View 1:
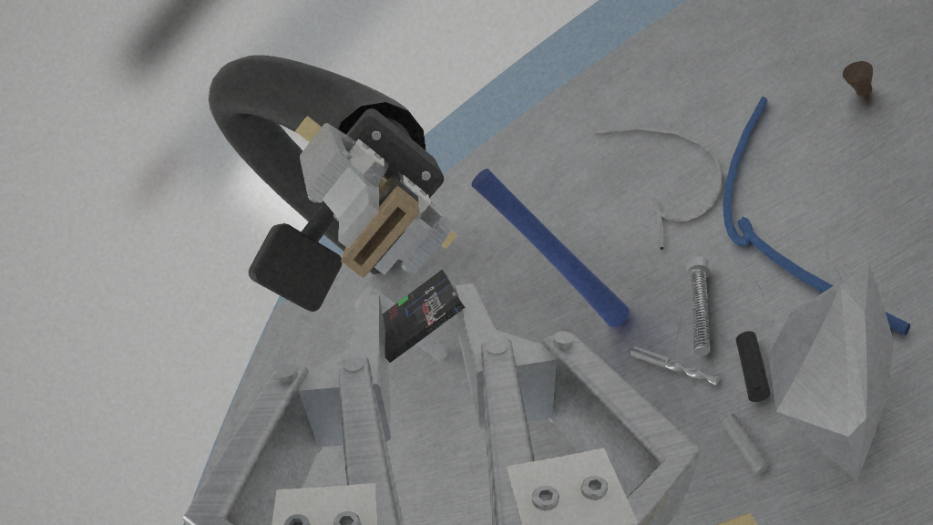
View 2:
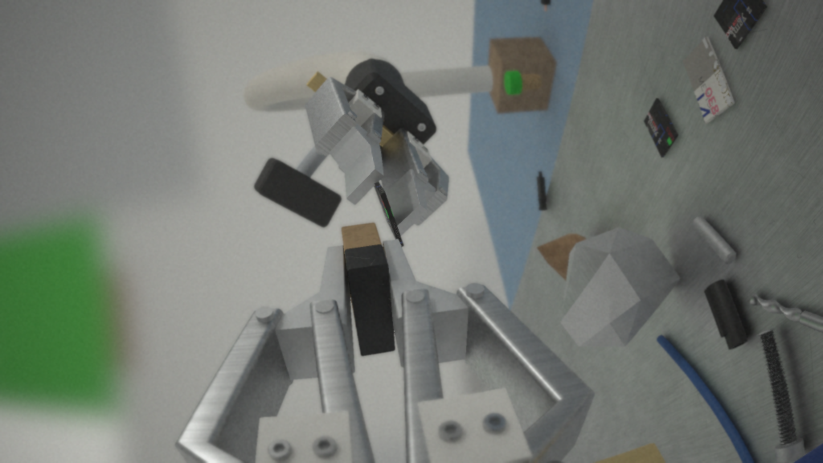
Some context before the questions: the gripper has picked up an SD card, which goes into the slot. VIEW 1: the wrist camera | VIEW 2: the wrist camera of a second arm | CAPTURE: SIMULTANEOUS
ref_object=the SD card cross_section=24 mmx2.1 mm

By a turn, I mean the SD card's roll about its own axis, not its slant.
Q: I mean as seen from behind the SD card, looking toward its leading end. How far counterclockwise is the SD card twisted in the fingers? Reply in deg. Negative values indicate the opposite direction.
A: 30
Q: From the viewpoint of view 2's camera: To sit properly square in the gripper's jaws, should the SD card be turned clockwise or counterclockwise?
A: Counterclockwise
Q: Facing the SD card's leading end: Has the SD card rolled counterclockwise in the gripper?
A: No
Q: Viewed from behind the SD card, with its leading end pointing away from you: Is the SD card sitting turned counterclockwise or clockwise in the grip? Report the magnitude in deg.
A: Counterclockwise, 30 deg
